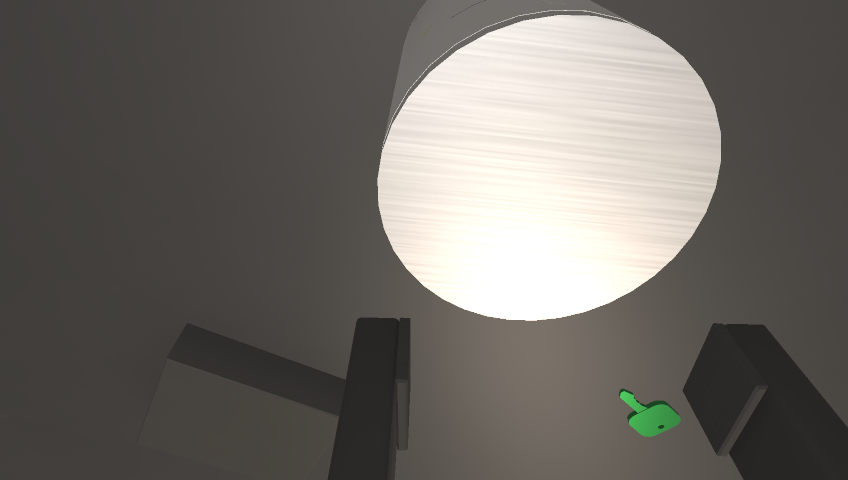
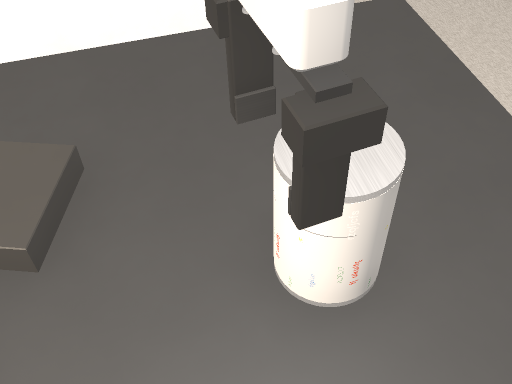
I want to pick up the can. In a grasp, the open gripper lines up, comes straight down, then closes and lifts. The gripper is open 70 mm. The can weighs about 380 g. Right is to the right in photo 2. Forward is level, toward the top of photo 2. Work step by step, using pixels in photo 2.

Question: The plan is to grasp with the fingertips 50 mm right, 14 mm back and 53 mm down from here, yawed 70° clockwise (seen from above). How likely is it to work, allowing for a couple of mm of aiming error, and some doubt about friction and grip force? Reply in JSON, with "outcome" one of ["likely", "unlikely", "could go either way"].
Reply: Open fingertips: (326, 275) and (405, 209)
Their height above the table: 68 mm
Way in: a finger hits the can at (405, 150).
Answer: {"outcome": "unlikely"}
